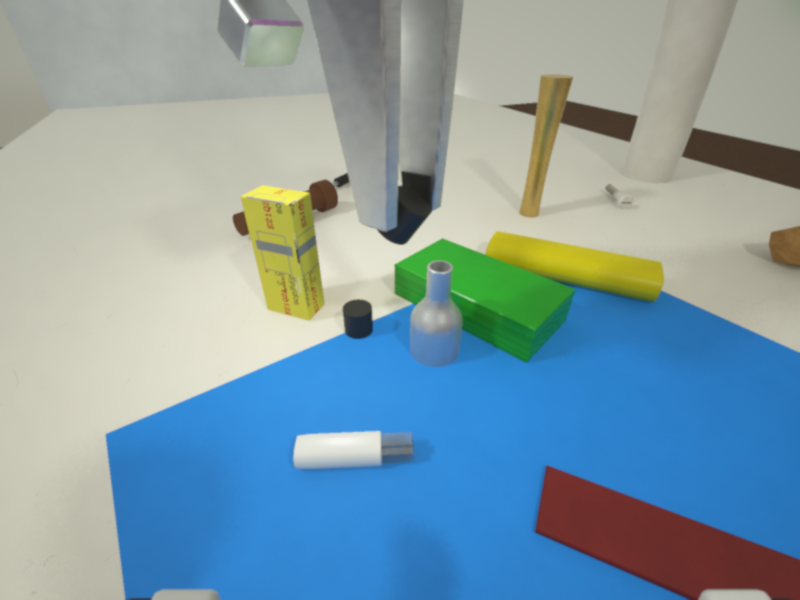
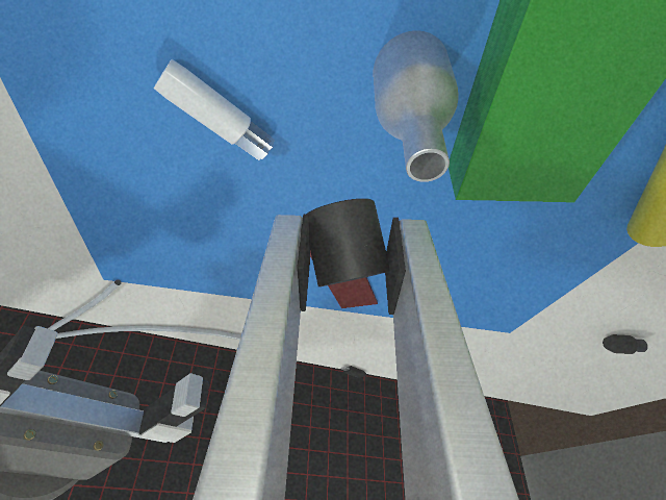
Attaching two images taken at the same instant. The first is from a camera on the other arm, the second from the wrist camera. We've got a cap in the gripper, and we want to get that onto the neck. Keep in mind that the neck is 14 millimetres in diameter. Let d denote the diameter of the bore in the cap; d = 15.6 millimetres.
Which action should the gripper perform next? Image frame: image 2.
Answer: Swing the cap's back end 8° left and 33° toward the camera, pivoting on its leading end. Move the cap 26.7 mm right and 14.4 mm away from the camera. Then push it straight on.
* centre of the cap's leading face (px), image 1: (391,230)
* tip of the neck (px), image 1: (440,266)
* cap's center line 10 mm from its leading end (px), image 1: (402,215)
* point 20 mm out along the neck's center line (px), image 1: (442,233)
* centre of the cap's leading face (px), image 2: (338,209)
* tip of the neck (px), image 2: (427,166)
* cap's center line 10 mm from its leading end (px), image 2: (346,246)
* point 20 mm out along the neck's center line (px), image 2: (435,211)
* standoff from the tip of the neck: 29.0 mm
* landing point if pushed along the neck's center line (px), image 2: (340,141)
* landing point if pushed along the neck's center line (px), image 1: (391,281)
